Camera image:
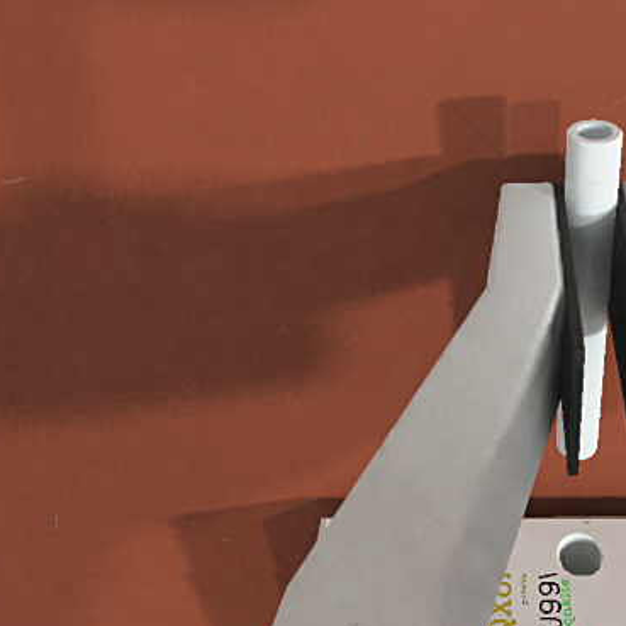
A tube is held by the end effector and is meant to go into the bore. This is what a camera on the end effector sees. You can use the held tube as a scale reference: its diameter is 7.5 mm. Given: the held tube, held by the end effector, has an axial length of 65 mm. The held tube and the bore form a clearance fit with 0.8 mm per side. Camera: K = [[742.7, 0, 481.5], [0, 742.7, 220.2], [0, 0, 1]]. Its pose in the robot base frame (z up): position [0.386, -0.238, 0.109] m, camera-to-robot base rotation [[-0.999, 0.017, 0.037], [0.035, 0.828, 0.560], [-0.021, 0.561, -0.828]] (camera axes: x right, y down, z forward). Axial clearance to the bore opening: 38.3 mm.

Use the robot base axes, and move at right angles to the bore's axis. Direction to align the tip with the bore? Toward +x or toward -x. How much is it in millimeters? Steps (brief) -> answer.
Move to the right ≈ 2.1 mm, along [-0.99, 0.00, 0.14]
Move further from the camera ≈ 1.6 mm, along [-0.14, 0.00, -0.99]
x: 2.1 × -0.99 + 1.6 × -0.14 = -2.3 mm
So: 2.3 mm -x

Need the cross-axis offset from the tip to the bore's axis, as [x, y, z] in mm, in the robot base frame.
[-2.3, 0.0, -1.3]

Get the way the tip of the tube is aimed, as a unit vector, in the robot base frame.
[0.00, 1.00, 0.00]

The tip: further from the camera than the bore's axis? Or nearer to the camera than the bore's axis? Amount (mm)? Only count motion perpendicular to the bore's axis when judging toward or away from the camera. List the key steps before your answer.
Tip at [576, 443], bore at [580, 554]
Gap along the axis ≈ 38.3 mm
Pushed straight in, it lands at [570, 560]
Its miss has a component of 7.1 px nearer to the camera
Scale that way ≈ 4.31 px/mm
Offset = 7.1 / 4.31 = 1.6 mm
So: 1.6 mm nearer
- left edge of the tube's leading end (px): [556, 440]
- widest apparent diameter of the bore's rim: 44 px
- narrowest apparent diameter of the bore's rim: 39 px
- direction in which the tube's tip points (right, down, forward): [0.03, 0.83, 0.56]
